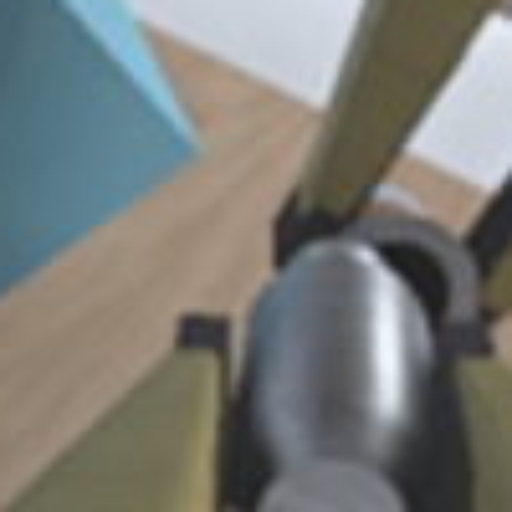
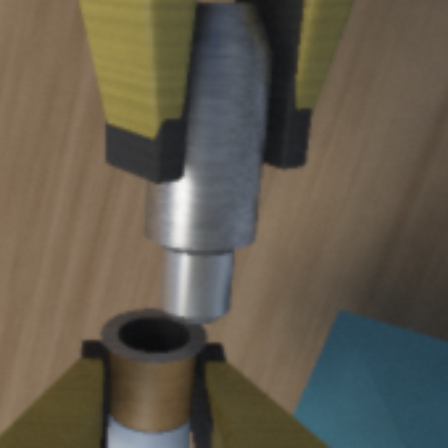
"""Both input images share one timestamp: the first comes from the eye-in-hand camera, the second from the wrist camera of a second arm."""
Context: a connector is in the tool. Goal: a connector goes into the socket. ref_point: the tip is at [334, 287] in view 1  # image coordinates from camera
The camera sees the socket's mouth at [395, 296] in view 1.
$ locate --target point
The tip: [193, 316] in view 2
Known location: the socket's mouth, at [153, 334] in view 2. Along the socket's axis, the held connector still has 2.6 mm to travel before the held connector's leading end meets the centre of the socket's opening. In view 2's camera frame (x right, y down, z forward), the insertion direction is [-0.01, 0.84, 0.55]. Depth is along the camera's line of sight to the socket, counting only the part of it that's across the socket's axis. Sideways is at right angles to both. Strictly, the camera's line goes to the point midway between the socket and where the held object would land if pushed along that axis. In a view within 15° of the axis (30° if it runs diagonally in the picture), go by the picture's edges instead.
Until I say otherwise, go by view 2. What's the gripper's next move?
Tilt the connector's back end 10° closer to the camera, pivoting on its tip. Shift the connector 6.6 mm left and 2.5 mm closer to the camera. Then push it straight in.
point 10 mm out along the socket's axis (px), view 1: [407, 321]
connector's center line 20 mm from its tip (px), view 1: [333, 368]
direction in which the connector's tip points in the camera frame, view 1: [0.05, -0.46, 0.89]
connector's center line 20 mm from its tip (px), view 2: [202, 199]
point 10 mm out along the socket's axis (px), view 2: [156, 282]
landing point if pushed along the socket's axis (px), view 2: [192, 329]
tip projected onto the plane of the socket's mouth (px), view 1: [332, 281]
